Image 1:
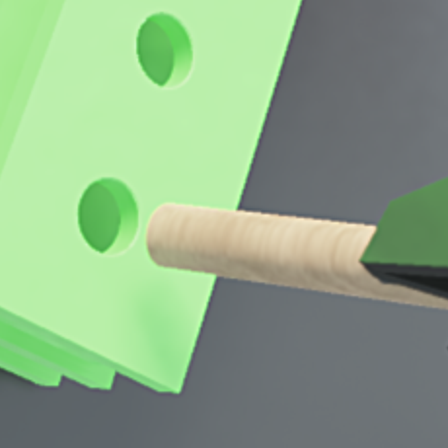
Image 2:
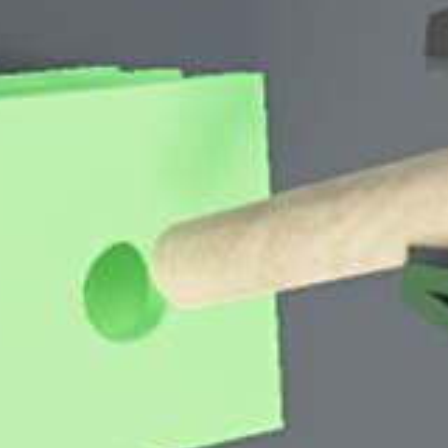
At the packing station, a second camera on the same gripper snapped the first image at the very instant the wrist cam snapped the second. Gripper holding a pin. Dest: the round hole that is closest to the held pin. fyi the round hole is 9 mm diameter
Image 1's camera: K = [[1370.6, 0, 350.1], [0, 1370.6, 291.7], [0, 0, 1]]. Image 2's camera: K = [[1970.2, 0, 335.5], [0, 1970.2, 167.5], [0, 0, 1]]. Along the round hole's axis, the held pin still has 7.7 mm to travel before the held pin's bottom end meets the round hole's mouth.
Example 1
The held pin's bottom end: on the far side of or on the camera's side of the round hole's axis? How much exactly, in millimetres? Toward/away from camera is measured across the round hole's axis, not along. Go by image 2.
Far side, 0.4 mm

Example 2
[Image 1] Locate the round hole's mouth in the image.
(109,216)

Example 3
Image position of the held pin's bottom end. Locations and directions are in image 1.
(166,235)

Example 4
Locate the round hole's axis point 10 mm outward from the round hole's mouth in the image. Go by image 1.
(164,212)

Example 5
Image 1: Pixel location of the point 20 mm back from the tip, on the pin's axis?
(310,254)

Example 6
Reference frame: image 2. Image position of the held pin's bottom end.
(187,263)

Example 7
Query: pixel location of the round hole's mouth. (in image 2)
(128,290)

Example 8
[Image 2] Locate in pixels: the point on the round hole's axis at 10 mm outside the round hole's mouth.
(190,304)

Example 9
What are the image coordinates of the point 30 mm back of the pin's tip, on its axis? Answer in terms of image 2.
(416,209)

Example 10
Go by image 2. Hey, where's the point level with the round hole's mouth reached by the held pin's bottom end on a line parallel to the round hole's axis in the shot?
(140,255)

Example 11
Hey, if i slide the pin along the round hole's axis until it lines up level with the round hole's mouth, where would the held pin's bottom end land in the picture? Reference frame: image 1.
(125,238)
